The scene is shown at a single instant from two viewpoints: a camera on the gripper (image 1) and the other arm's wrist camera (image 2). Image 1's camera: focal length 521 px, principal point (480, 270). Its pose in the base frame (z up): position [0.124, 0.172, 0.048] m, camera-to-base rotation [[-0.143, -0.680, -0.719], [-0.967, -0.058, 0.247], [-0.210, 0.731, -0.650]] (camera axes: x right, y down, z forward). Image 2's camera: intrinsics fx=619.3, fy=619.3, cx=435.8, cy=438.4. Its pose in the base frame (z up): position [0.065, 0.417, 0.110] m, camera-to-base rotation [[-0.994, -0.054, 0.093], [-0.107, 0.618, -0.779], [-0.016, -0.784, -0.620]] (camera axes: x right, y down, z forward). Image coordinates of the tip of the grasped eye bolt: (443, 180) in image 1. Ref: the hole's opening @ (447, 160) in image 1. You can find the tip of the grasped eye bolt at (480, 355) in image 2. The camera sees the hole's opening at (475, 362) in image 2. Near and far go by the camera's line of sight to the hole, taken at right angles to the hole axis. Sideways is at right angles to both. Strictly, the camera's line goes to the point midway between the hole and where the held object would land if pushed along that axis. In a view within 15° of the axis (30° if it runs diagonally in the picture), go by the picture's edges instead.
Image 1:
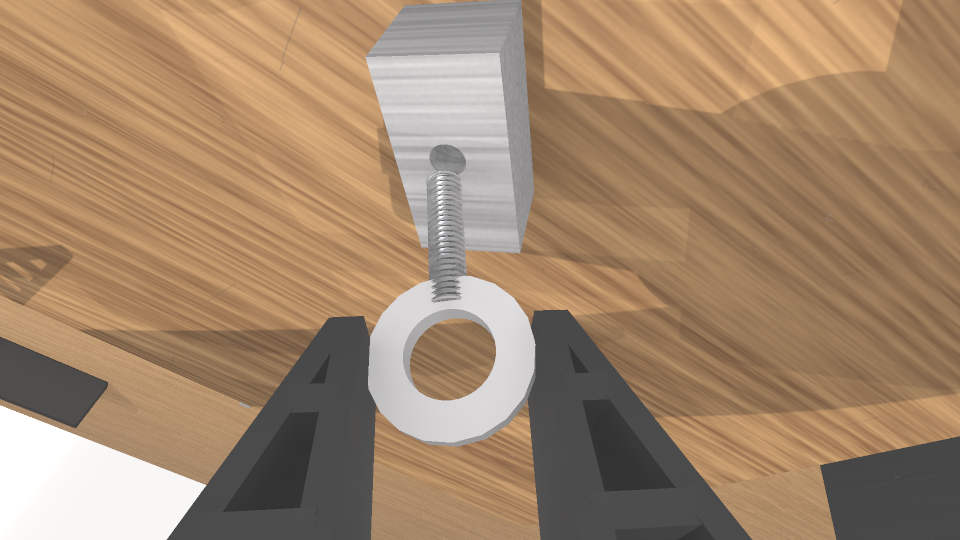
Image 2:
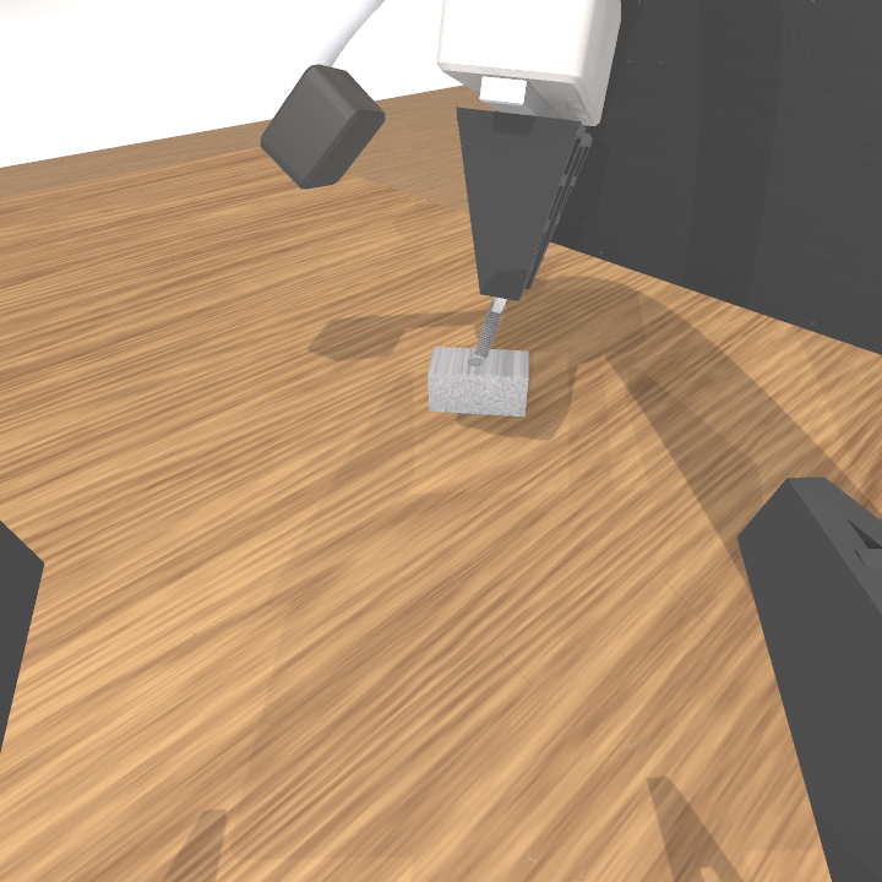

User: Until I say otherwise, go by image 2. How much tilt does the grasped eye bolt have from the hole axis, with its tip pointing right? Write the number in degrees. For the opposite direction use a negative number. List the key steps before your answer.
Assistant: Tip at (480, 355)
20 mm back along its center line: (496, 308)
If it were straight, that would be at (481, 310)
The difference has a component of 14.8 px right
At about 2.6 px/mm, that's 14.8 / 2.6 = 5.7 mm
Its back end leans asin(5.7 / 20) = 17° that way, so its tip points left
Answer: -17
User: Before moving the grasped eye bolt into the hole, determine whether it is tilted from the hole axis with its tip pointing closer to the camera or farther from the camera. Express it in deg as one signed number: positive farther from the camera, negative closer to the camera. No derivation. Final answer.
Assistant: -13
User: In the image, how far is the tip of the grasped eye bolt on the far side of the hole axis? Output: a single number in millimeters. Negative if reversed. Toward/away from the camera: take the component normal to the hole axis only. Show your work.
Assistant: Image 2: tip at (480, 355), hole at (475, 362)
Image 1: tip at (443, 180), hole at (447, 160)
Let g be the gap along the axis, d the offset away from image 2's camera, and s the offset to the right in image 2
s ≈ 1.9 mm
In image 2 it looks 2.5 mm out along the axis: 0.85 g + 0.52 d = 2.5
In image 1 it looks 0.7 mm across the axis (right is positive): 0.85 d + 0.52 s = 0.7
Solving: g = 3.1 mm, d = -0.3 mm
Answer: -0.3
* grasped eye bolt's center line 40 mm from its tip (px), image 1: (454, 423)
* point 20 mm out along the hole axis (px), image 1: (412, 242)
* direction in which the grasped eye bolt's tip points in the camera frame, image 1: [-0.07, -0.88, 0.47]
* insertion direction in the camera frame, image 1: [0.21, -0.73, 0.65]
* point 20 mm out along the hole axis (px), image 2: (476, 317)
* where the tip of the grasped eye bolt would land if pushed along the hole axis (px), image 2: (480, 362)
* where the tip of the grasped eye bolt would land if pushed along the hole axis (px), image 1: (448, 169)
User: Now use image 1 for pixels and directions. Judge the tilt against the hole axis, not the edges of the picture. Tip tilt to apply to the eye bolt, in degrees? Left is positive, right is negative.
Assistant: -20°
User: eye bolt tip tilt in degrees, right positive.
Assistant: -20
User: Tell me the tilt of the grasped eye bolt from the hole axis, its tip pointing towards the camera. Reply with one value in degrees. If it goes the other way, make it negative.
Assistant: 8
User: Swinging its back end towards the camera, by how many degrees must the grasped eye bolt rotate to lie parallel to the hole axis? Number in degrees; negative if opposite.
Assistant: 8
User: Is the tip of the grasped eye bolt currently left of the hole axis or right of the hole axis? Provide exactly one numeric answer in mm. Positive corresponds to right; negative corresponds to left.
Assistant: 0.7
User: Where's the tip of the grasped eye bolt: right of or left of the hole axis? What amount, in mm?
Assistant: right, 0.7 mm
